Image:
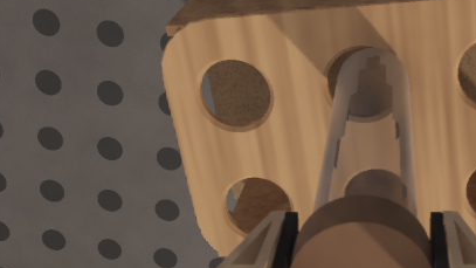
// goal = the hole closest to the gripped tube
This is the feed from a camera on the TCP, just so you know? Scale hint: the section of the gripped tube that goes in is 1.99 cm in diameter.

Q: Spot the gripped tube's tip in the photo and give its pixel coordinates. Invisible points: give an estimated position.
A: [373, 82]

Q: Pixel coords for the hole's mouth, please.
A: [362, 85]

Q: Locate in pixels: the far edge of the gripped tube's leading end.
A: [366, 112]

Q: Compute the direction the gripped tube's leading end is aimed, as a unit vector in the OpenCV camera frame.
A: [0.00, -0.44, 0.90]

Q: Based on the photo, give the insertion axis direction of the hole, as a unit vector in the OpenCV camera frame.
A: [0.06, -0.51, 0.86]

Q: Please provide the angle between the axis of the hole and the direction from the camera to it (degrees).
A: 21.4°

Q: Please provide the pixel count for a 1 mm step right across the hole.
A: 3.6

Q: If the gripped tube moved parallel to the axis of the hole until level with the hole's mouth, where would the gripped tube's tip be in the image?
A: [373, 79]

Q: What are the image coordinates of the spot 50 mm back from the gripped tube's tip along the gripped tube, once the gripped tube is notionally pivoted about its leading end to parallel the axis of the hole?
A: [357, 159]

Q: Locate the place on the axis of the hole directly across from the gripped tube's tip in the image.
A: [361, 88]

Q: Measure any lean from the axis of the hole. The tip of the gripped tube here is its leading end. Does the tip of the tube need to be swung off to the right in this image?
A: Yes.

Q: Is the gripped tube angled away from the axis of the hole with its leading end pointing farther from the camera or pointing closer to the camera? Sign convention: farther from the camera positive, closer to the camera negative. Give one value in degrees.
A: 5.1

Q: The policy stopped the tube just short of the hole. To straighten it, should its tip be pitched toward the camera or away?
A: Its tip should be pitched toward the camera.

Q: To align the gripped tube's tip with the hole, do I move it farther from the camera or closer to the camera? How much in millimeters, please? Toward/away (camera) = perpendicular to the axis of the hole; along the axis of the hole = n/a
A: farther, 2.5 mm

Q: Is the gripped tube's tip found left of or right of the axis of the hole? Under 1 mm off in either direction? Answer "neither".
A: right

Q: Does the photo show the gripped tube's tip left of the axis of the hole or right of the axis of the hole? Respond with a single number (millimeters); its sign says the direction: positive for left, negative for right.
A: -2.8
